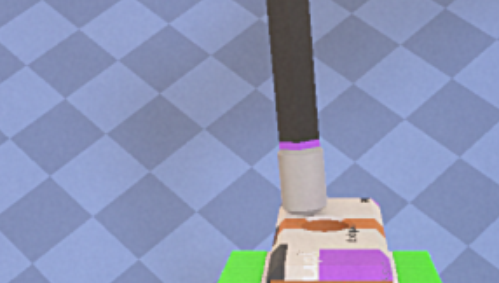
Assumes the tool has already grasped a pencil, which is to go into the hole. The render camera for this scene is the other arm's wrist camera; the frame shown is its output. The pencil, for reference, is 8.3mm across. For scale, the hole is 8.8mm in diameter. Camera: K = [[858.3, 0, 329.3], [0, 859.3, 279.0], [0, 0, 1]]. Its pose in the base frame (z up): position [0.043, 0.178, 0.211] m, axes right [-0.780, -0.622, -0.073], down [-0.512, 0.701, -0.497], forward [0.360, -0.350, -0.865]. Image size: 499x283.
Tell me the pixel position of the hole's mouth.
[324, 223]
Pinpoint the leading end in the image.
[305, 210]
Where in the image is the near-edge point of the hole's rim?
[325, 230]
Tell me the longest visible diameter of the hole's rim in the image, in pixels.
50 px
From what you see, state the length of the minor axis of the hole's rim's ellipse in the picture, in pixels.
15 px
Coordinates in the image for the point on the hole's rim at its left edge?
[299, 223]
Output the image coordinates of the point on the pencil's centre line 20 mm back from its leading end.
[296, 100]
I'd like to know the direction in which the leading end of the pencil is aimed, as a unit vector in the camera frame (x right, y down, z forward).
[0.07, 0.94, 0.34]
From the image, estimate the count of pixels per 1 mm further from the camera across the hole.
1.7
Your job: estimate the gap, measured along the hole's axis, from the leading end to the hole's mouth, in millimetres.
0 mm
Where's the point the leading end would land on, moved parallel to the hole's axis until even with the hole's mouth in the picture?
[305, 212]
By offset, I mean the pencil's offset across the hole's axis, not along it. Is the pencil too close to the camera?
No.
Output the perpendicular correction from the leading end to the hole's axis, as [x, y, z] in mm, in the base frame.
[-6.4, 1.7, 4.1]
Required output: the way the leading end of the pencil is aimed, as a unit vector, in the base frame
[-0.42, 0.50, -0.76]
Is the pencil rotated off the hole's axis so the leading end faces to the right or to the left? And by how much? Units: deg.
right, 4.0 deg
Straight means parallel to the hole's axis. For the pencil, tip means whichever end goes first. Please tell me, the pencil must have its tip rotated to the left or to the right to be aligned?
To the left.
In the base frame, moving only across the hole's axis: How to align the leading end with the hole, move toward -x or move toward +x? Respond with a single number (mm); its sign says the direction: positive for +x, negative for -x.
-6
